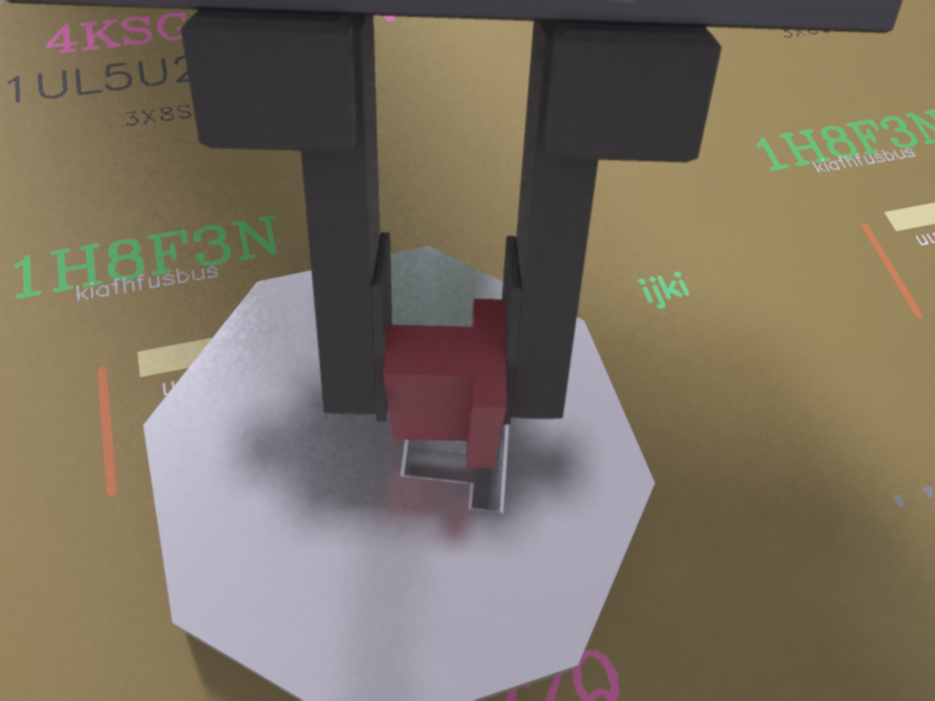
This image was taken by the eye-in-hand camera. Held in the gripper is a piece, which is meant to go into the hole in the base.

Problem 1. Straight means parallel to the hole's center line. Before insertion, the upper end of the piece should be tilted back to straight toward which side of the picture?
Right
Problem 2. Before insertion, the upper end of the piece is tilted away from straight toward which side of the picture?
Left
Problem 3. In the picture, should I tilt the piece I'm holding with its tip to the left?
Yes
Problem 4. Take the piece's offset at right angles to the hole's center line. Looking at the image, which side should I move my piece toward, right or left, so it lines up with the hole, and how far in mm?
Right, 3.4 mm
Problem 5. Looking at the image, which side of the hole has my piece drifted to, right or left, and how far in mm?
Left, 3.4 mm
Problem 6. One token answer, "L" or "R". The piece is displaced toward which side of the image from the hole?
L
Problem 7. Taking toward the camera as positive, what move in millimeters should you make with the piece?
3.5 mm
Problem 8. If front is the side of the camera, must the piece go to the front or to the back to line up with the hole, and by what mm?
To the front, 3.5 mm.
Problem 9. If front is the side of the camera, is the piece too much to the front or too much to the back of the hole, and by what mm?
Too much to the back, 3.5 mm.
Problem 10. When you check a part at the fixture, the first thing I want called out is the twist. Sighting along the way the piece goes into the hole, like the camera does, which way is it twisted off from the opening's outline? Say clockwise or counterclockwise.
counterclockwise
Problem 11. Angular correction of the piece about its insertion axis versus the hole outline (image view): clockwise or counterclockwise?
clockwise
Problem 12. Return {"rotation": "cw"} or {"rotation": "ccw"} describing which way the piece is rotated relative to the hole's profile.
{"rotation": "ccw"}
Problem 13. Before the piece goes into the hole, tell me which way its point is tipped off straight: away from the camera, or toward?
Away
